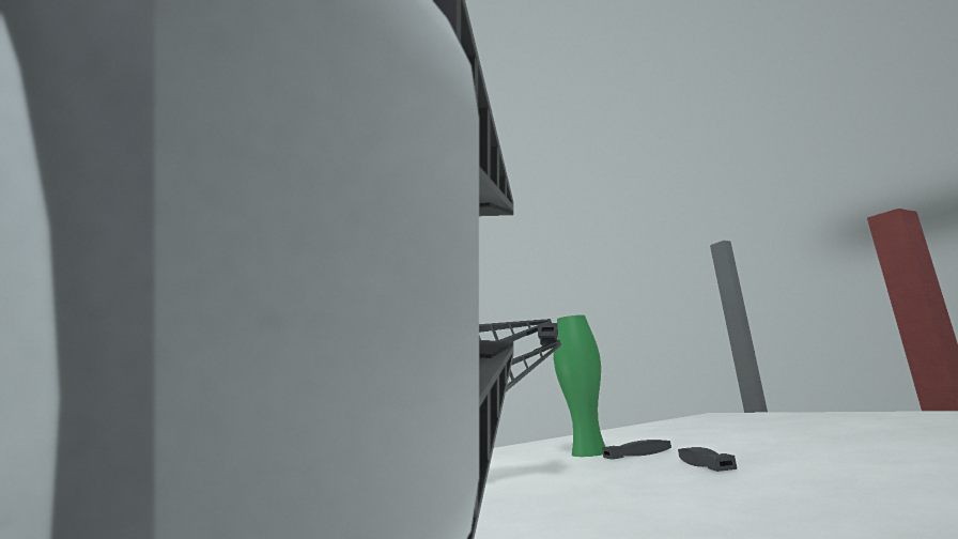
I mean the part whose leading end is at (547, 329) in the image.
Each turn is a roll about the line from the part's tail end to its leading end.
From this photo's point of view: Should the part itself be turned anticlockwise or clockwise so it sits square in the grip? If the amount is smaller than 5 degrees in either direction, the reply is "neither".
Anticlockwise
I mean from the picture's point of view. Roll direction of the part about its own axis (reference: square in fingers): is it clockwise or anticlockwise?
Clockwise
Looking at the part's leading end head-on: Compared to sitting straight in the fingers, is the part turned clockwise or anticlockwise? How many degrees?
19 degrees clockwise
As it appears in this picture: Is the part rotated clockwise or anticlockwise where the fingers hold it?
Clockwise
